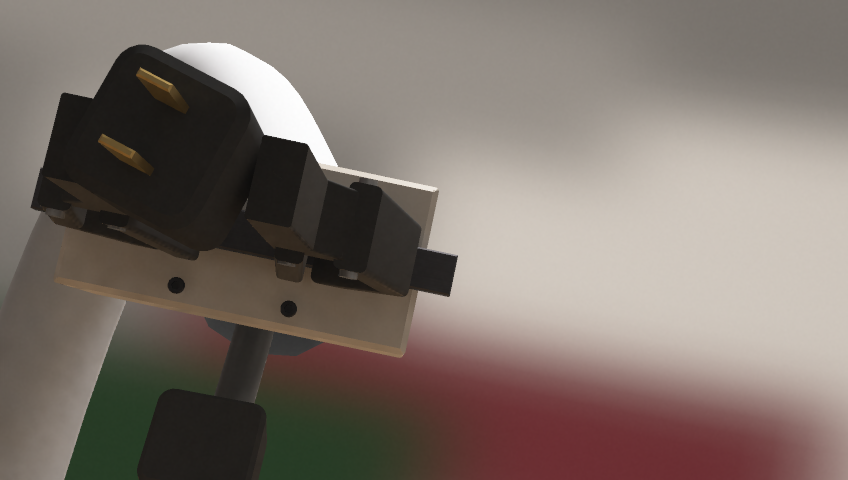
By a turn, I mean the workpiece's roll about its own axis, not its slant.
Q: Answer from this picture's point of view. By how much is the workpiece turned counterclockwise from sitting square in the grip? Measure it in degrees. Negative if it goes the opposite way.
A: -16
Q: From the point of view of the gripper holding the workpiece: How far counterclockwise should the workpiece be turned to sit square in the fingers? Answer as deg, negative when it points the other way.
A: -16
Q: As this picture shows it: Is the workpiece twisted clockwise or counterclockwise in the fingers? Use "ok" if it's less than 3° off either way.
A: Clockwise
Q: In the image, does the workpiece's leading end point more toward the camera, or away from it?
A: Toward
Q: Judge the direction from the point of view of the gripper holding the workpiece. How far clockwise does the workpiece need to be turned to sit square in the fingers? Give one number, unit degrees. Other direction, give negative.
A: 16
